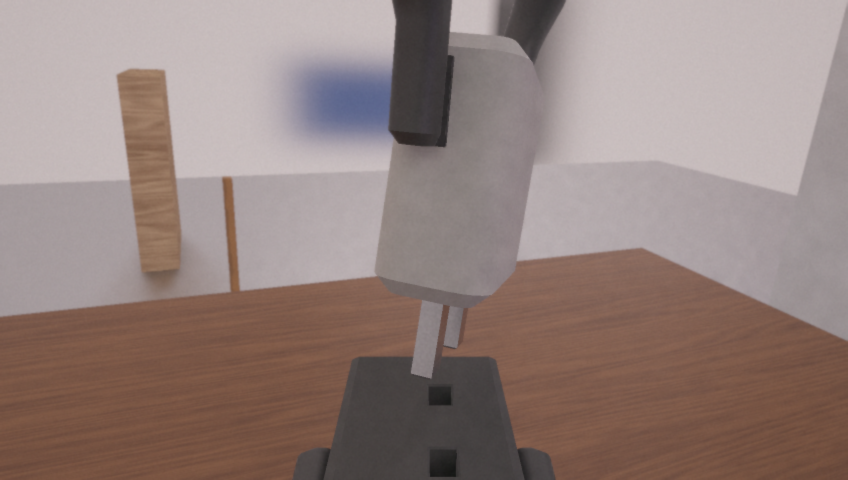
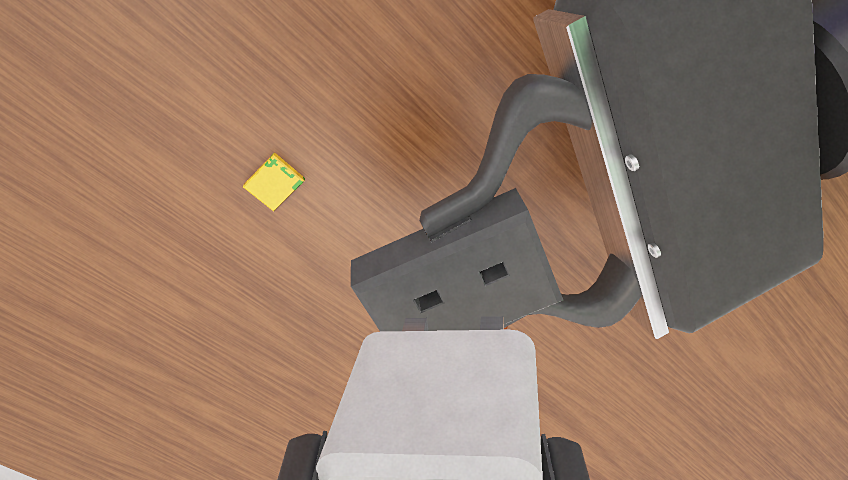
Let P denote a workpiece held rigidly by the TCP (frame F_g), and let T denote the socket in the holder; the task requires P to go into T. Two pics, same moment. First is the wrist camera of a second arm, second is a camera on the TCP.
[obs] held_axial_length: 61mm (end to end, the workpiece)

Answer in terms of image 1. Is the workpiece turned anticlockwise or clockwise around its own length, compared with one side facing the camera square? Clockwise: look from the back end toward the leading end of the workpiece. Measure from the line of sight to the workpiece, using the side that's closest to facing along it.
clockwise

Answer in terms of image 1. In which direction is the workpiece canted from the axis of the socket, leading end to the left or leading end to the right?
left

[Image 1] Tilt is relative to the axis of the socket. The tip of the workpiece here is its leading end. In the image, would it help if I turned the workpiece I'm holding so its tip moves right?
Yes

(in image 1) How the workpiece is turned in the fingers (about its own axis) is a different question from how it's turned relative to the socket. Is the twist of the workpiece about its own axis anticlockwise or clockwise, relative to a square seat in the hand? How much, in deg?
anticlockwise, 7 degrees

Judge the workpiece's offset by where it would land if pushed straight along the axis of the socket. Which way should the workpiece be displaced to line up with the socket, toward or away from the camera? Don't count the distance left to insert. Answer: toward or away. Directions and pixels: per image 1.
toward

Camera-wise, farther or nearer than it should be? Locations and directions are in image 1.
Farther

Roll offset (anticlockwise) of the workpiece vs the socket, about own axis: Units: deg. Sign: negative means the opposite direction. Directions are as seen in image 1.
-17

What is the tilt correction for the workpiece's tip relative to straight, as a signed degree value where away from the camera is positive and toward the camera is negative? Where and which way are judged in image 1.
+12°

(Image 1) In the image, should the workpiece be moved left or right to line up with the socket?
Right
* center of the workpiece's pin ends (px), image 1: (439, 357)
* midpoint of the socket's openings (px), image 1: (441, 424)
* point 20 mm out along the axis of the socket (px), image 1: (442, 338)
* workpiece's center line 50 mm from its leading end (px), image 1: (478, 117)
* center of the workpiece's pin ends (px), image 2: (454, 321)
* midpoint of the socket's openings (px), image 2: (461, 287)
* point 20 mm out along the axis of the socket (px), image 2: (473, 330)
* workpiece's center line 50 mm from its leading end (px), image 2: (433, 461)
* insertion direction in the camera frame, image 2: [-0.11, -0.52, 0.85]
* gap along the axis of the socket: 13.0 mm
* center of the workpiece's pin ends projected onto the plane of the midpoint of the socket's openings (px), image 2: (447, 294)
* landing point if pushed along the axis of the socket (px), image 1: (438, 411)
